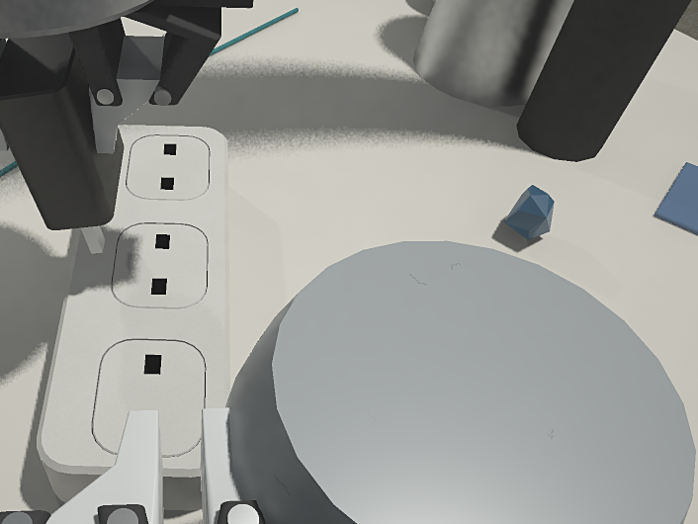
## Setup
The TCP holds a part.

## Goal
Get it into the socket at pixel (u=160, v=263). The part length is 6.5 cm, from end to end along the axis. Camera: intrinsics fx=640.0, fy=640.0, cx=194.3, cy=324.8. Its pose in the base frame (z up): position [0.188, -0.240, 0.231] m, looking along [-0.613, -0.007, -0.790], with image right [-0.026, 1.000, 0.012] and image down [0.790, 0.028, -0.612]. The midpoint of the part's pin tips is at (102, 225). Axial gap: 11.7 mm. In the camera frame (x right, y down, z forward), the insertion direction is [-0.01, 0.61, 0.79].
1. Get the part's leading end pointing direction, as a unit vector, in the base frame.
[0.00, 0.17, -0.98]
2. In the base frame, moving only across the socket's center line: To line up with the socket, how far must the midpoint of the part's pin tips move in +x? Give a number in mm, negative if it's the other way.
+6.5
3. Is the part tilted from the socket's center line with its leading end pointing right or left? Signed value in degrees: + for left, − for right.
-9.9
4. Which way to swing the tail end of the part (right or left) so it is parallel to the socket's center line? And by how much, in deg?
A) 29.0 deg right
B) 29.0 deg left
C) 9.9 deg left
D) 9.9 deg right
D
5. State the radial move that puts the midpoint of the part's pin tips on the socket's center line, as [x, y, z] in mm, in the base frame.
[6.5, 20.7, 0.0]
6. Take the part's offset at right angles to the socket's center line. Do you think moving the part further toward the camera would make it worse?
No
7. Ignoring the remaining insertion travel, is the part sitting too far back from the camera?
Yes.
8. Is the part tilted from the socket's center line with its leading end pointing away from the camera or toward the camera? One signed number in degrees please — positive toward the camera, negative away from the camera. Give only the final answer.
+1.7
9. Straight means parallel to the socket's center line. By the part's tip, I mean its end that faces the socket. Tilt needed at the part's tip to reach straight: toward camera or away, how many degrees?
Away, 1.7°
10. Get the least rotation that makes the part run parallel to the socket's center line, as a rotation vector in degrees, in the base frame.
[-10, 0, 0]
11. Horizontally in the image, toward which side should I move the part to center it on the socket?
The right.
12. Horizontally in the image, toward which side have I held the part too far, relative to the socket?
The left.
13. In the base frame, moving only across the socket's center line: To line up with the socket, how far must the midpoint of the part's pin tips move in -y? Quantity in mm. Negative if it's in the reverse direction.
-20.7
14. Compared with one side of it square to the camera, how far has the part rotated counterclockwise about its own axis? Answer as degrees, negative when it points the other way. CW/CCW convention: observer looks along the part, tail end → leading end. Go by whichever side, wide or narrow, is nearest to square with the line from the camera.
-20.5
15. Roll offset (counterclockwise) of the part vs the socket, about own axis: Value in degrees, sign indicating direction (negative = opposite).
0.0
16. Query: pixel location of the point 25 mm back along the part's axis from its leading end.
(80, 168)
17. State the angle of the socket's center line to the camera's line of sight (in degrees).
43.3 deg
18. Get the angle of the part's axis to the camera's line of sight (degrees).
50.1 deg
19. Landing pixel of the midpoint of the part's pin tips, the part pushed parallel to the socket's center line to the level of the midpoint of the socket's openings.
(105, 248)
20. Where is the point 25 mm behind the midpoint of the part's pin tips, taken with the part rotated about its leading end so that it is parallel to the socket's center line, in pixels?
(94, 167)
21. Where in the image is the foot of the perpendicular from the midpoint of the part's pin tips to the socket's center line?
(159, 239)
